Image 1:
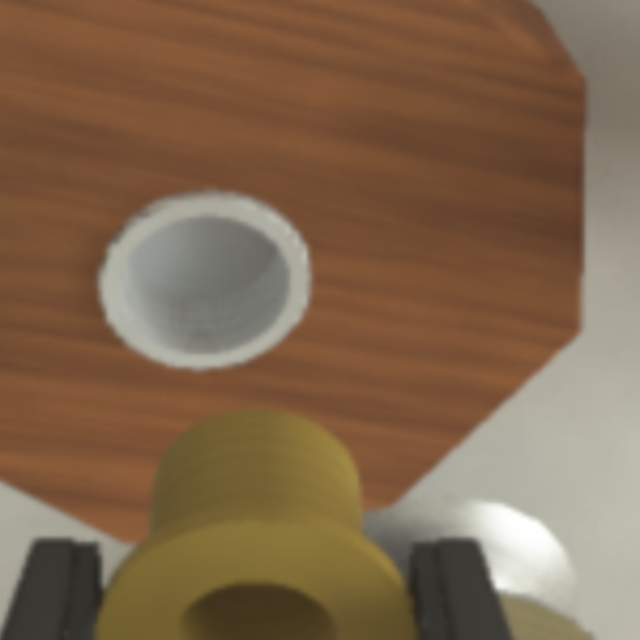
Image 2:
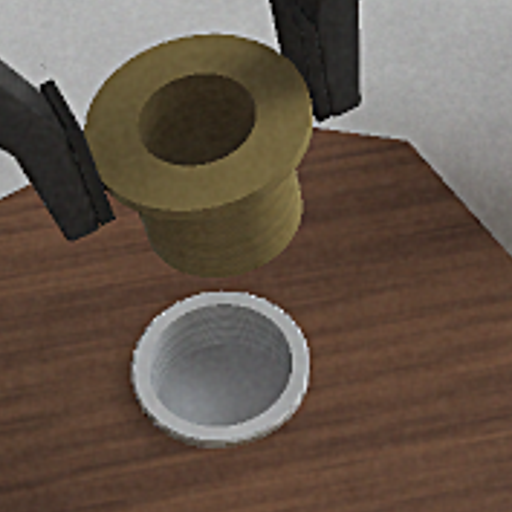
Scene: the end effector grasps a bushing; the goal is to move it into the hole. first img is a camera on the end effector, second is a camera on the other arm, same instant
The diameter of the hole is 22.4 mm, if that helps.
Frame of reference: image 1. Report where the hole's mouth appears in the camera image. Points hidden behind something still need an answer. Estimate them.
(205, 287)

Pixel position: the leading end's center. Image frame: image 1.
(255, 492)

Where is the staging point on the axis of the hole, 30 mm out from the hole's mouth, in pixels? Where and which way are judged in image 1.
(218, 451)

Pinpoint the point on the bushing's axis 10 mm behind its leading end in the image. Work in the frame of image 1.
(255, 562)

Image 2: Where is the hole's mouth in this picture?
(220, 364)

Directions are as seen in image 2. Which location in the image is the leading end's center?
(223, 212)

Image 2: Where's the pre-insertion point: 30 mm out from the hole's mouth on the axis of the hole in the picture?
(204, 253)

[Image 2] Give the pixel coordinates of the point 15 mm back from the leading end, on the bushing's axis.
(204, 144)

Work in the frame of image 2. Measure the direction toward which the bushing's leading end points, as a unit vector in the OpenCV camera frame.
[0.10, 0.58, 0.81]

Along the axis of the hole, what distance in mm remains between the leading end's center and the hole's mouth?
37 mm

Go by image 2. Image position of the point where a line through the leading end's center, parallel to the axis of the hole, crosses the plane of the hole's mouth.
(240, 352)

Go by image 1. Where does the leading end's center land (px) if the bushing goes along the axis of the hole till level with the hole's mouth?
(233, 283)

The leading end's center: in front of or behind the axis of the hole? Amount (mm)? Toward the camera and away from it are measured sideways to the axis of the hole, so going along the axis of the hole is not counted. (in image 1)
0 mm

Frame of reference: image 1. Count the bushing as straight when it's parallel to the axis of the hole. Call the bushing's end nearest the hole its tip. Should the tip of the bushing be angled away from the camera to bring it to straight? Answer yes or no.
no

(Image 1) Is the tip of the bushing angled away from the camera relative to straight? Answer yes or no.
yes
